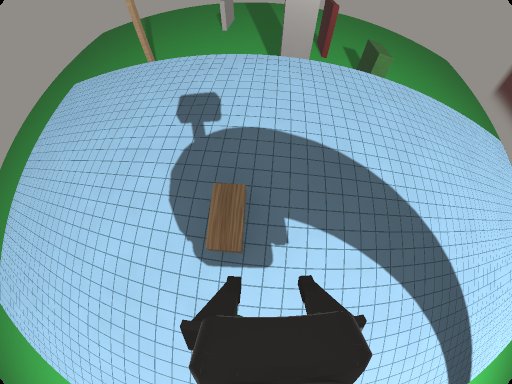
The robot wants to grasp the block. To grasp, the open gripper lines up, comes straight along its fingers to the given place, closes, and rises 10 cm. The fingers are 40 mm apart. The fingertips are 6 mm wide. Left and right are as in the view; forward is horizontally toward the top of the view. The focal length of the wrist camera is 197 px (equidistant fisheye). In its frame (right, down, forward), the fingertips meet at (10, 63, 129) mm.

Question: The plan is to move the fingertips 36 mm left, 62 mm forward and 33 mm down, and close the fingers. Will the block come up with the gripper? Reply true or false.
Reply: true

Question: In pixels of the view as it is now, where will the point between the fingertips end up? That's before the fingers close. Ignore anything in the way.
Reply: (228, 211)

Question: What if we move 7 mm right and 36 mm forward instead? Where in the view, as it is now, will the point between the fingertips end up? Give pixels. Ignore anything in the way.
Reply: (278, 232)

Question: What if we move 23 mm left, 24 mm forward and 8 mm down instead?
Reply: (238, 249)

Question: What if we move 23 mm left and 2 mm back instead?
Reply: (237, 283)

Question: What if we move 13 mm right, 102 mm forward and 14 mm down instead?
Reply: (280, 163)

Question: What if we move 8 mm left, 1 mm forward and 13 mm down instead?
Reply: (258, 279)

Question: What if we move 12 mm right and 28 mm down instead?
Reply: (281, 279)

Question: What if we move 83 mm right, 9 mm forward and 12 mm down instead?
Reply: (365, 261)
